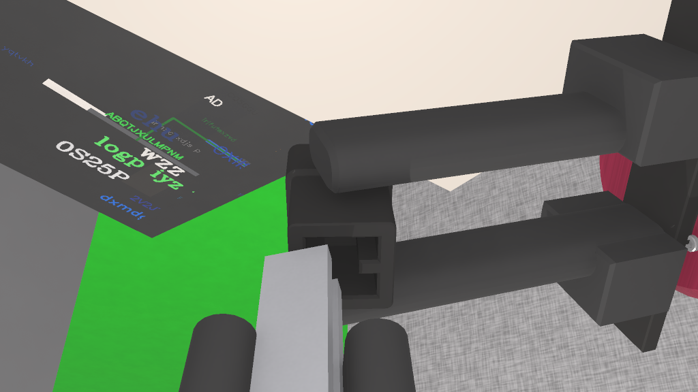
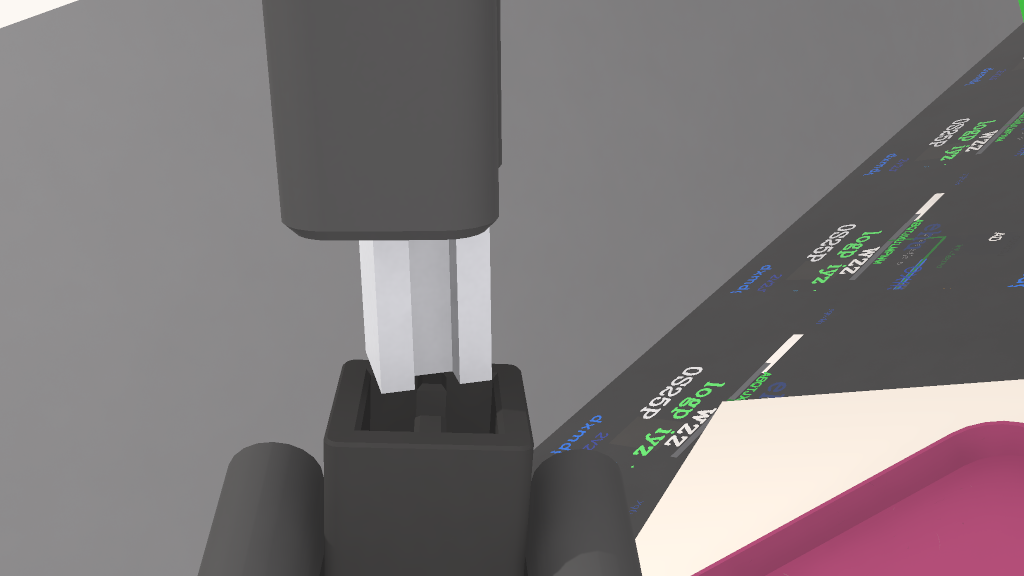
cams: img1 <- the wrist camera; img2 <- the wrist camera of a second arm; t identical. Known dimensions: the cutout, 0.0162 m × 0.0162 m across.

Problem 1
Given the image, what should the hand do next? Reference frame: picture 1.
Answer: Swing the held H-shaped peg's tail end 3.9° towards the camera, pivoting on its tip. Twist it 12.4° clockwise, as seen from its tail end. Move the held H-shaped peg 9 mm right and 1 mm towards the camera. Then guide it straight in.
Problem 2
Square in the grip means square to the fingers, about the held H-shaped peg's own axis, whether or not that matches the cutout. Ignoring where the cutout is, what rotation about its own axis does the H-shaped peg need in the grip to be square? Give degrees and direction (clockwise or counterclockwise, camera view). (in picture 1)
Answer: 16.2° clockwise
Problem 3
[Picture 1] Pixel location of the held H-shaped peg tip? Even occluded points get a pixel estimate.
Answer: x=304, y=274
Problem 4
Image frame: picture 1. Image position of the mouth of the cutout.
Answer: x=342, y=268
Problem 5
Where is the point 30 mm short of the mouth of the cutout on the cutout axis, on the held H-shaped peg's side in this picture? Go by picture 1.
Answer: x=346, y=362
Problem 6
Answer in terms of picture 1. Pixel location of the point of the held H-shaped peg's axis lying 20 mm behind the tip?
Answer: x=301, y=338
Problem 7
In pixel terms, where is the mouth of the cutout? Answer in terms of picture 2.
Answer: x=431, y=399
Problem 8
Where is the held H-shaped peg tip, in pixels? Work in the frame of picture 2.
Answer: x=426, y=365
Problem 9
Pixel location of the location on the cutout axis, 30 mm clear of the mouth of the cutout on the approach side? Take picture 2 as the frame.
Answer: x=440, y=162
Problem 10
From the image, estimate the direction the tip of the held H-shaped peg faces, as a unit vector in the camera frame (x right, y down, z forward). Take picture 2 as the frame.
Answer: [0.01, 0.94, 0.33]
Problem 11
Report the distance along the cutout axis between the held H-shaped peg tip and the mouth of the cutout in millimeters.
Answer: 1 mm
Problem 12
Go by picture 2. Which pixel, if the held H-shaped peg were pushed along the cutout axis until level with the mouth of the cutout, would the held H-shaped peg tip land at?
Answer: x=426, y=370
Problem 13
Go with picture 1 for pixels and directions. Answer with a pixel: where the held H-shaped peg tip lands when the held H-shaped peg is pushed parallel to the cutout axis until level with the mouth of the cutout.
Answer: x=304, y=272
